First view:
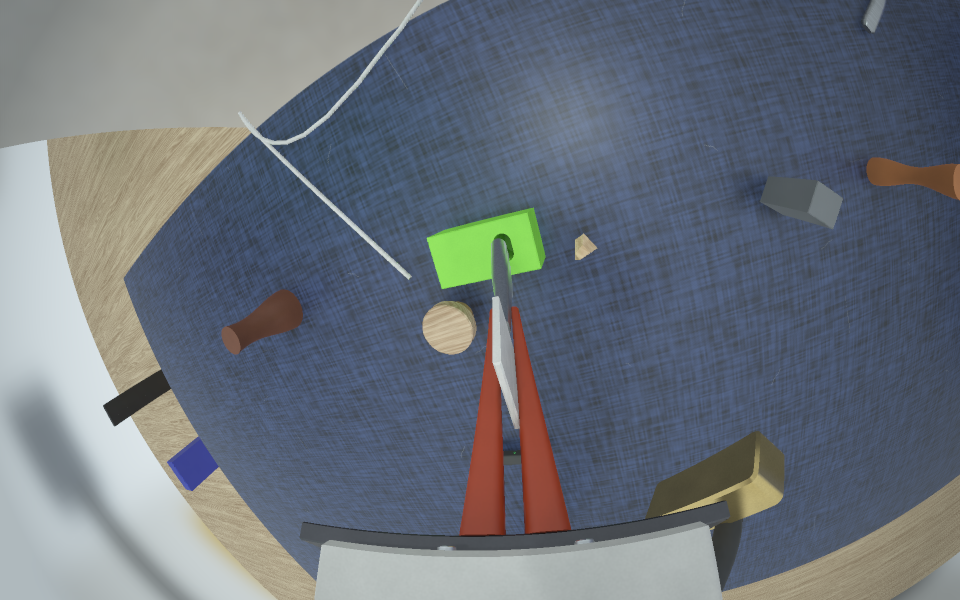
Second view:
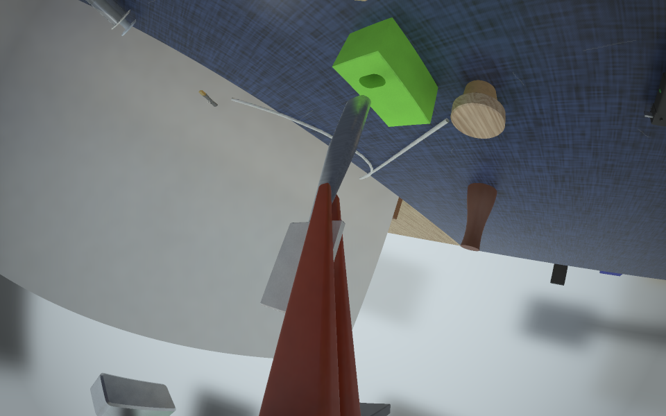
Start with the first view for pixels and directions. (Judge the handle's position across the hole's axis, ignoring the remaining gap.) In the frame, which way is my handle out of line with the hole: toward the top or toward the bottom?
top
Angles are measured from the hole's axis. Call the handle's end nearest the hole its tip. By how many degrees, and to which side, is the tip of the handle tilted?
13° to the left
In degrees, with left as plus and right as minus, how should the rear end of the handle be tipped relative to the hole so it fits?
+13°
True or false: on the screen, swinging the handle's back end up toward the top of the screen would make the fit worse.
False
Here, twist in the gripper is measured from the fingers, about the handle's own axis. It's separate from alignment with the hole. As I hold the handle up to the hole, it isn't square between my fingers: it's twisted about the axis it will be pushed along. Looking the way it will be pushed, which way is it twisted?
Counterclockwise
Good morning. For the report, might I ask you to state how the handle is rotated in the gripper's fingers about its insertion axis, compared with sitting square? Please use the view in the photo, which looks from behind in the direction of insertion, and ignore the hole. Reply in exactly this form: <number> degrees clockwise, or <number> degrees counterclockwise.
11 degrees counterclockwise
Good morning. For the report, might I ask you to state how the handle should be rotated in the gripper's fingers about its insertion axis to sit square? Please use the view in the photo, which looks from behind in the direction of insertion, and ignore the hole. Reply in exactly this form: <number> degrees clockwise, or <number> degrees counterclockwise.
11 degrees clockwise
